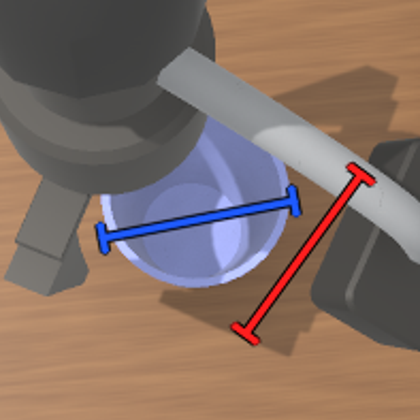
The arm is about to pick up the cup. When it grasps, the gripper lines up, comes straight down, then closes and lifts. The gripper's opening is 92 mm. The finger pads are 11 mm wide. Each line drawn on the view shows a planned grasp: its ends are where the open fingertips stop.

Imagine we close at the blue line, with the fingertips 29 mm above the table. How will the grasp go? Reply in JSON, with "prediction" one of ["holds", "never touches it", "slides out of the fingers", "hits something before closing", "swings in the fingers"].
{"prediction": "holds"}
